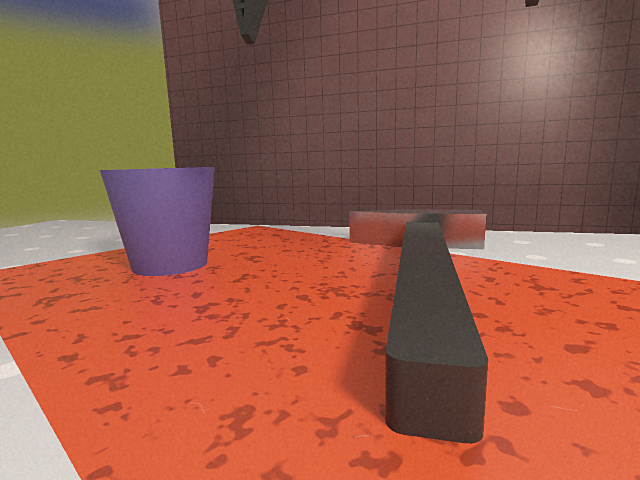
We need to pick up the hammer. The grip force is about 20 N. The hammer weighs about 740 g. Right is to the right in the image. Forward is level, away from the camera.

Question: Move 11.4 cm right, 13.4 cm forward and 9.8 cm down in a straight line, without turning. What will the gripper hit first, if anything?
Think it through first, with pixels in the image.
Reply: Path of the gripper's tip: (374, 21) to (495, 216)
Height above the table: 12.8 cm to 3.0 cm
Nothing is in the way.
Answer: Nothing
